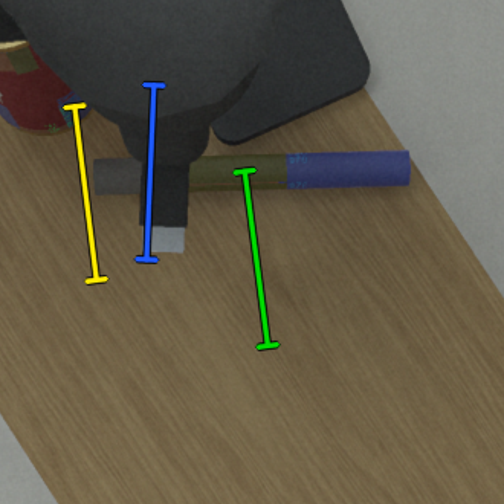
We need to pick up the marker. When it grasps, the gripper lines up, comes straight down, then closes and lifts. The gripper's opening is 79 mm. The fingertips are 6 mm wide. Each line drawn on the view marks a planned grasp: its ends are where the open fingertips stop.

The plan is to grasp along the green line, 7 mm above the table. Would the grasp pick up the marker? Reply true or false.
false
